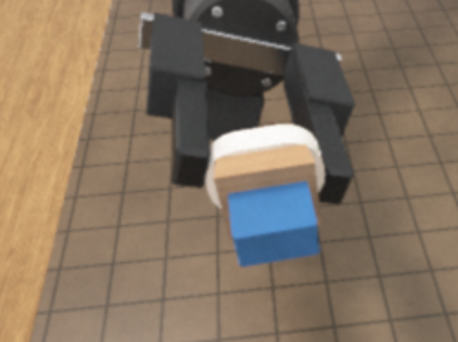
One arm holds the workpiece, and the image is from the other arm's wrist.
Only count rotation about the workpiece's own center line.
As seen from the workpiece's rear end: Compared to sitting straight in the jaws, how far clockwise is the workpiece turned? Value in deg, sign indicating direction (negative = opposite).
21

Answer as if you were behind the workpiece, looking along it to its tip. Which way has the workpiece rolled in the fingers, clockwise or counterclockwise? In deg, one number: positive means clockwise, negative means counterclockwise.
21

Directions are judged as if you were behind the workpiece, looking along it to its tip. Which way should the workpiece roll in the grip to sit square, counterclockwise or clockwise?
Counterclockwise
